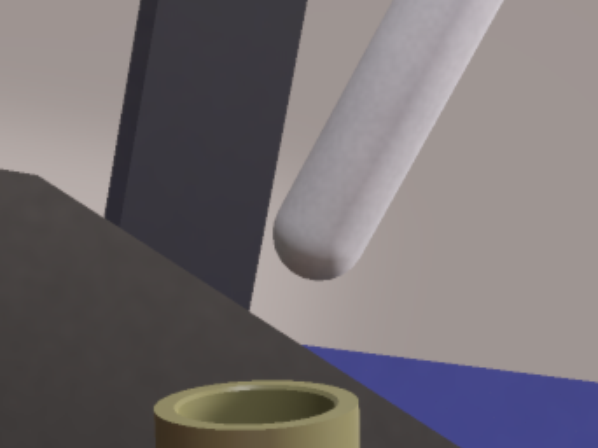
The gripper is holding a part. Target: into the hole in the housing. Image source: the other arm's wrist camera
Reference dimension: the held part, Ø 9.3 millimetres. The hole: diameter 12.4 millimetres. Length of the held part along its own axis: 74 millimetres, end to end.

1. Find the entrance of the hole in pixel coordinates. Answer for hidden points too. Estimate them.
x=256, y=403
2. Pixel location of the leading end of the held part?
x=297, y=274
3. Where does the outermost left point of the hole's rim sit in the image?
x=178, y=406
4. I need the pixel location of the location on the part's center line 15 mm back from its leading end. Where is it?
x=370, y=141
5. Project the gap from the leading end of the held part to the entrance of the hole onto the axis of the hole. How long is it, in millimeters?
6 mm
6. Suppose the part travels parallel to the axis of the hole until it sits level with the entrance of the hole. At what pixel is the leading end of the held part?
x=299, y=333
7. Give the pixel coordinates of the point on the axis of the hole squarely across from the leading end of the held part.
x=254, y=329
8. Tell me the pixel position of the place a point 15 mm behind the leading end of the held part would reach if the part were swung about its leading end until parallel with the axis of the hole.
x=292, y=121
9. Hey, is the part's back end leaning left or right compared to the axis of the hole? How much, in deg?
30 degrees right
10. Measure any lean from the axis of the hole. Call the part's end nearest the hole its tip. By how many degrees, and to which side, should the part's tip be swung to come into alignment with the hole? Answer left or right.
30 degrees, right
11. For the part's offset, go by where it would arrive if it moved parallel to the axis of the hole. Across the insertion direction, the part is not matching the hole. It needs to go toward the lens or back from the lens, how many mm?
Toward the lens, 29 mm.
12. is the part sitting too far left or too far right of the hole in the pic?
too far right
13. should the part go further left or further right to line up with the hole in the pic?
further left
